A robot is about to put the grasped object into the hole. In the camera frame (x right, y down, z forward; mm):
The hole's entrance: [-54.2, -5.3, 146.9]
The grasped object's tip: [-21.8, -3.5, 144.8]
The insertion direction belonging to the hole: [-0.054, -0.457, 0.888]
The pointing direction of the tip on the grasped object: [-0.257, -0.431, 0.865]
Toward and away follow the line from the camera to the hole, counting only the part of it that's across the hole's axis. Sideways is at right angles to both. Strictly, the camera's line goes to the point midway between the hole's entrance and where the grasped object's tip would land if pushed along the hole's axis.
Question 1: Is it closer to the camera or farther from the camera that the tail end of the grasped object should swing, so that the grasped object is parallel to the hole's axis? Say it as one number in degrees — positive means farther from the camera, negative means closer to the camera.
+6
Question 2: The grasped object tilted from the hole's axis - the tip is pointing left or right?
left
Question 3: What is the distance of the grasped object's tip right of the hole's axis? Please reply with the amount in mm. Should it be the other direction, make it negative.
+29.3
